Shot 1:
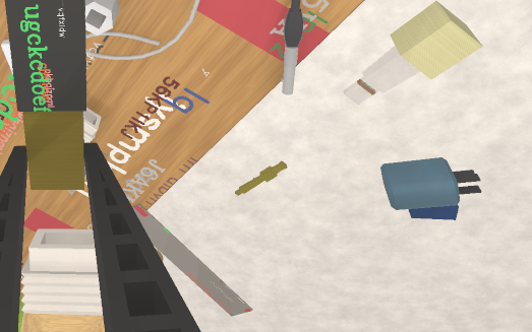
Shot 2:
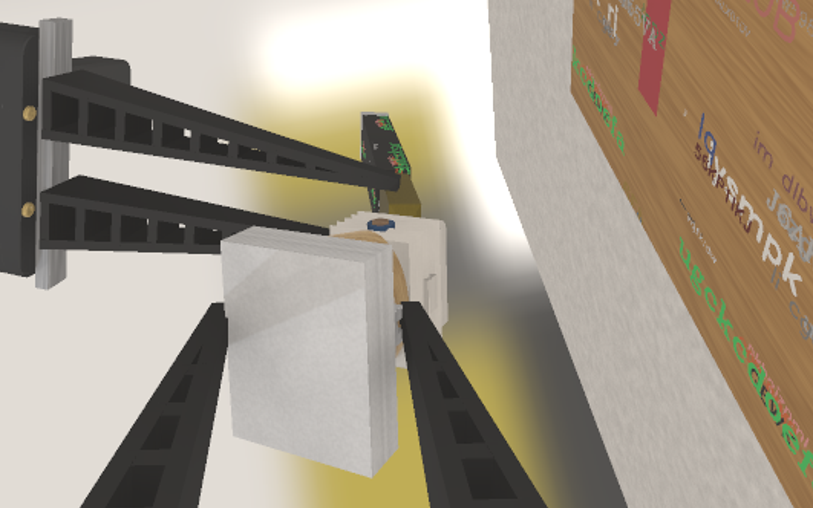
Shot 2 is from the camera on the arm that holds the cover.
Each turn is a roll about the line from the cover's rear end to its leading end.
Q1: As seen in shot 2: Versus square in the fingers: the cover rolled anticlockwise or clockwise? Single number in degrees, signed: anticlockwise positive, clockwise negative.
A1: 4
